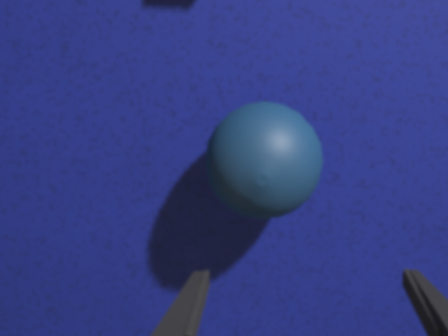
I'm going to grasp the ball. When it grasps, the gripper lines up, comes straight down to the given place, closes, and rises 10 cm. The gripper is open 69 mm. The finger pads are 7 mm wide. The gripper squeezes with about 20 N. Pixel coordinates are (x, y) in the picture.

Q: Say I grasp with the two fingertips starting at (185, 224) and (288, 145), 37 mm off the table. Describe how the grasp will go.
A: A finger hits the ball on the way in.
